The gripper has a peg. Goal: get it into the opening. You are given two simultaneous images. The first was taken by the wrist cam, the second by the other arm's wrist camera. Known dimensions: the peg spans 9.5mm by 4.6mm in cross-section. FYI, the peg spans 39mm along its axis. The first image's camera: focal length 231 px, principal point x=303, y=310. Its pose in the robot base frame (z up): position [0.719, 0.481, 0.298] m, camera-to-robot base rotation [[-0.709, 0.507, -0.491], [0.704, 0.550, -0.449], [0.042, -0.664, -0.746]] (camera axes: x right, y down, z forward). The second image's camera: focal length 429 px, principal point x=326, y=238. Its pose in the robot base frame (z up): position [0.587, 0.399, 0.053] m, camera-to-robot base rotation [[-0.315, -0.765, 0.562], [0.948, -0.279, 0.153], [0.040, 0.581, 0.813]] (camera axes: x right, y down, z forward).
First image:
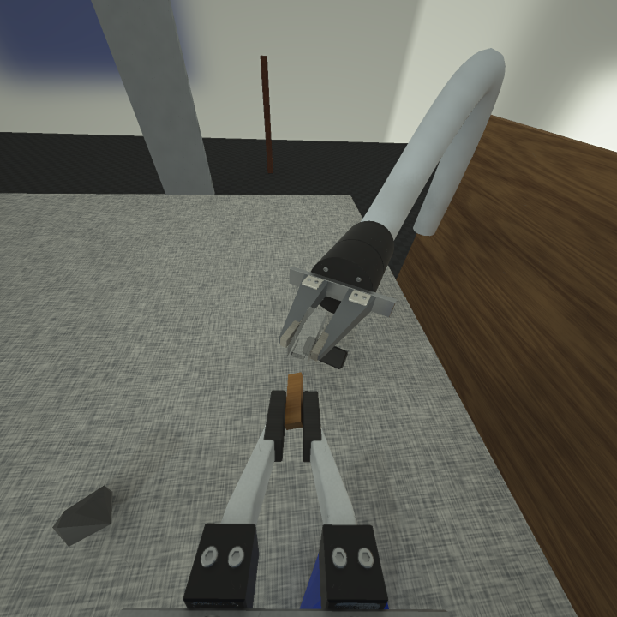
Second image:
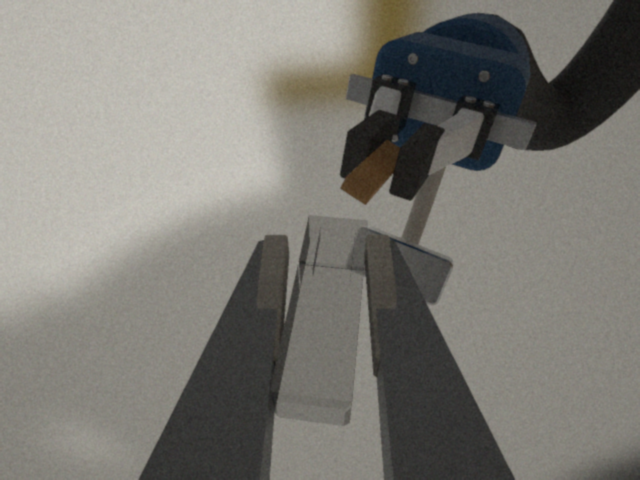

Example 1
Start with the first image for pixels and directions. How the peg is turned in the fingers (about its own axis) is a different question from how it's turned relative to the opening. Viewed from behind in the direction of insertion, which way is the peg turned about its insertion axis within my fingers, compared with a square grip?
Anticlockwise

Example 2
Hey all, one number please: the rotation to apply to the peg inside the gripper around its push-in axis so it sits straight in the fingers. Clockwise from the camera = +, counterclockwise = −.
16°

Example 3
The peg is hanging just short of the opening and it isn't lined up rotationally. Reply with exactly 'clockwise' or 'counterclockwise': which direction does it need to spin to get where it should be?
clockwise

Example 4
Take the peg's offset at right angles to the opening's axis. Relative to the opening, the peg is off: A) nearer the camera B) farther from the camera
B

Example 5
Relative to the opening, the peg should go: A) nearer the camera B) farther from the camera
A

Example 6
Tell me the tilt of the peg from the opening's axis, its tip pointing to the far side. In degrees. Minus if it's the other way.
19

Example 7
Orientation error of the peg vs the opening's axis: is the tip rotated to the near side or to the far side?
Far side

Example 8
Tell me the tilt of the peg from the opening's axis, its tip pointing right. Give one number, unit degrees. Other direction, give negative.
-14

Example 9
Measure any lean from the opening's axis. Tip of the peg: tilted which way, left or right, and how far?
14° to the left
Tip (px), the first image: x=295, y=376
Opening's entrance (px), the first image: x=297, y=355
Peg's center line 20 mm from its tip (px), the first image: x=294, y=398
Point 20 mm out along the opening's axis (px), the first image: x=287, y=378
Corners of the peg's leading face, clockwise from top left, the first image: x=287, y=374, x=301, y=372, x=302, y=377, x=289, y=379
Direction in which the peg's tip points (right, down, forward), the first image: [0.00, -0.43, 0.90]
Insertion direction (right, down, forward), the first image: [0.33, -0.61, 0.72]
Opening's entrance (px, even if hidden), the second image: x=337, y=232
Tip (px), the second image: x=355, y=191
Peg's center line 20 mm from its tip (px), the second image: x=377, y=168
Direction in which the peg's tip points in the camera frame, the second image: [-0.42, 0.46, -0.78]
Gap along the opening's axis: 14.2 mm
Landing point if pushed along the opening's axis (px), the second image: x=351, y=225
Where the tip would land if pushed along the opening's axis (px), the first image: x=302, y=360
